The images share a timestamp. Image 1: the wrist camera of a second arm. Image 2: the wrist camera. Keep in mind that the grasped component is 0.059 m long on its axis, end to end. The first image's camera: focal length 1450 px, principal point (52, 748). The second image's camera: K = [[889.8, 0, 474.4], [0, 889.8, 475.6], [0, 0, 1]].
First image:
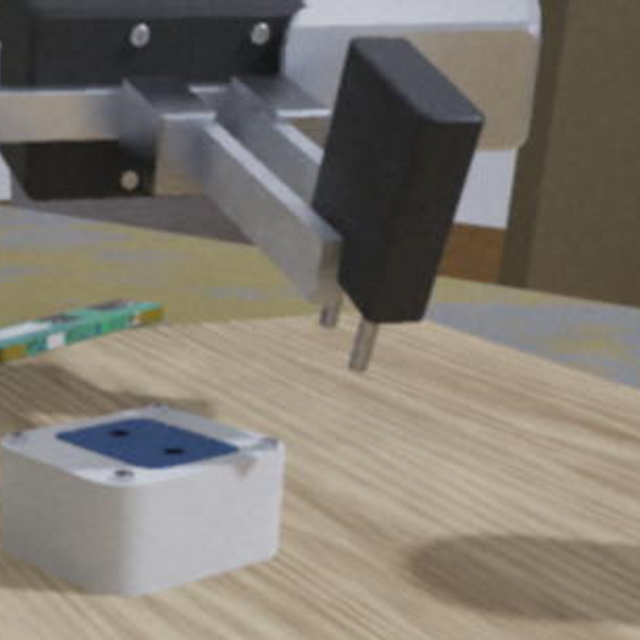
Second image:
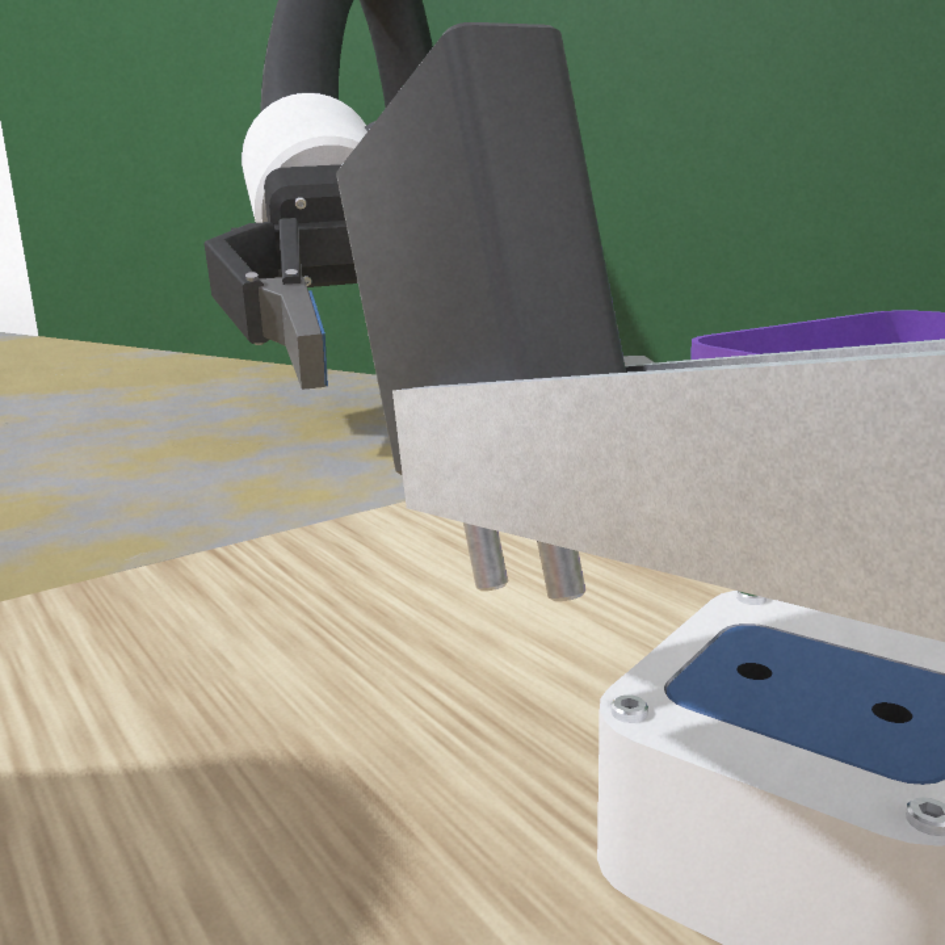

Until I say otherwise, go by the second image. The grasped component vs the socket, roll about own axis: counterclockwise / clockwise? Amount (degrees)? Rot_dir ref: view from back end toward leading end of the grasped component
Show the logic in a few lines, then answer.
Across its leading end, its midline runs from (512, 596) to (542, 588)
Matched to the socket, that would run from (517, 596) to (537, 588)
So it's rolled about 25° clockwise
=> clockwise, 25°

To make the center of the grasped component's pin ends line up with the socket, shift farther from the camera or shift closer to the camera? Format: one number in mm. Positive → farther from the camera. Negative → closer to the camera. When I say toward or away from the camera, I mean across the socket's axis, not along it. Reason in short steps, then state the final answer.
The second image: leading end at (527, 592), socket at (820, 690)
The first image: leading end at (342, 346), socket at (146, 442)
Let g be the gap along the axis, d the offset away from the second image's camera, and s the offset to the right in the second image
s ≈ -37.7 mm
In the second image it looks 5.7 mm out along the axis: 0.87 g + 0.49 d + 0.08 s = 5.7
In the first image it looks 22.0 mm out along the axis: 0.96 g - 0.24 d + 0.11 s = 22.0
Solving: g = 21.9 mm, d = -21.2 mm
=> 21.2

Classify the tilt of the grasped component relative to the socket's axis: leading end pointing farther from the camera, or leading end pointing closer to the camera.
closer

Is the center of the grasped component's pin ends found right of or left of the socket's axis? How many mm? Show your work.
Leading end at (527, 592), socket at (820, 690)
Gap along the axis ≈ 21.7 mm
Pushed straight in, it lands at (529, 746)
Its miss has a component of 287.8 px left
Scale that way ≈ 7.64 px/mm
Offset = 287.8 / 7.64 = 37.7 mm
=> left, 37.7 mm

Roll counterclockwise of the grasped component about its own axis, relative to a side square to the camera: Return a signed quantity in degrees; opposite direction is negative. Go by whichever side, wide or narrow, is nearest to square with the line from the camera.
27

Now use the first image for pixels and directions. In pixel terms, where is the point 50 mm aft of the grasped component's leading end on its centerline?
(402, 122)

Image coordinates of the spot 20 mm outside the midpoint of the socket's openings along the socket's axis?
(149, 354)

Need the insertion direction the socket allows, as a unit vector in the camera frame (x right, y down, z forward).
[-0.01, 0.89, 0.46]

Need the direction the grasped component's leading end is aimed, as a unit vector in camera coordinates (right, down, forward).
[-0.10, 0.70, 0.70]

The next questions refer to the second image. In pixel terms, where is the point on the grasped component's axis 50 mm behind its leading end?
(447, 186)

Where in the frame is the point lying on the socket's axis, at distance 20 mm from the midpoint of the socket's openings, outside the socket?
(833, 559)

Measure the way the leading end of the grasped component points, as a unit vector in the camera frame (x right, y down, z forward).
[0.19, 0.98, 0.03]

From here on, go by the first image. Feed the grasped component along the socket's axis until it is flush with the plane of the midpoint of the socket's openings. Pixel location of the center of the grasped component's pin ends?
(332, 442)
